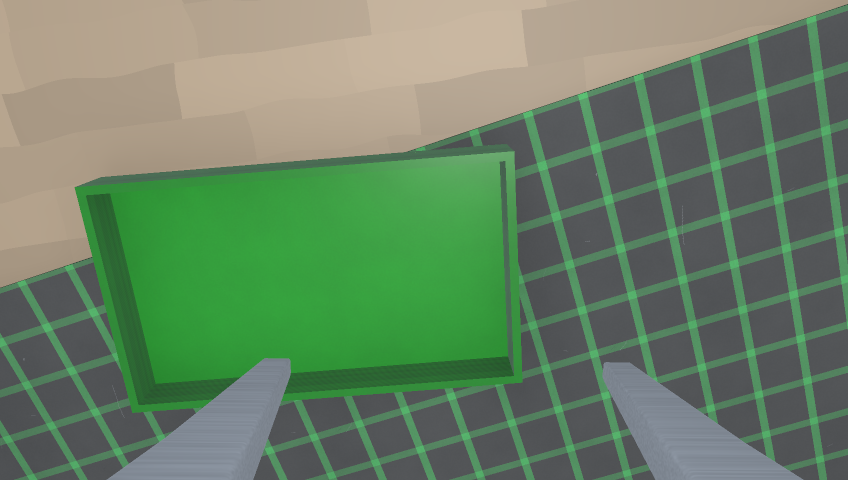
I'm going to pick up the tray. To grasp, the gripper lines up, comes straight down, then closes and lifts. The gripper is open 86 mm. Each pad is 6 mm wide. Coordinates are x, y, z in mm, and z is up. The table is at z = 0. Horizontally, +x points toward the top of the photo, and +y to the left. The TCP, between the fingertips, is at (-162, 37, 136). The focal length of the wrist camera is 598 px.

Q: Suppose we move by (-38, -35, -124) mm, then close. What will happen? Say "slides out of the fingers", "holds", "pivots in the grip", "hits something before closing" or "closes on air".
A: holds

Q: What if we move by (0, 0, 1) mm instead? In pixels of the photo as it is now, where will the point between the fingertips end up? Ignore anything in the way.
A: (446, 370)

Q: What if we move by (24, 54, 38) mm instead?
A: (189, 359)
